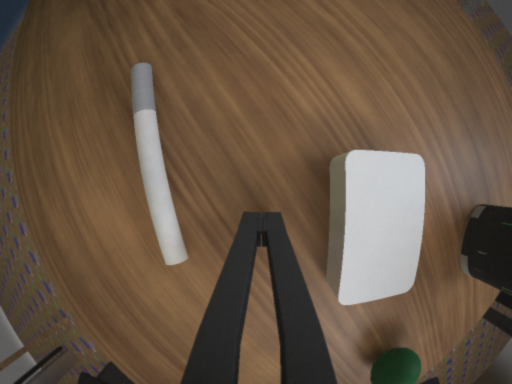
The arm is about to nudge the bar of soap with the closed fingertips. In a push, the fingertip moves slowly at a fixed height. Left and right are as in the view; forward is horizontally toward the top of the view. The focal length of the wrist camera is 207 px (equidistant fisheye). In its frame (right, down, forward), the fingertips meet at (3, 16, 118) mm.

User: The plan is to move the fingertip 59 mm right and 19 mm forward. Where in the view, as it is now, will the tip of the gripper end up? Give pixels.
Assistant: (358, 187)

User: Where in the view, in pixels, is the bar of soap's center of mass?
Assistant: (377, 226)

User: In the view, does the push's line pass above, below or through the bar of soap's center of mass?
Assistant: Above it

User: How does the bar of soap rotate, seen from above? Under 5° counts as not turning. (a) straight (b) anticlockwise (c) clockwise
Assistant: c
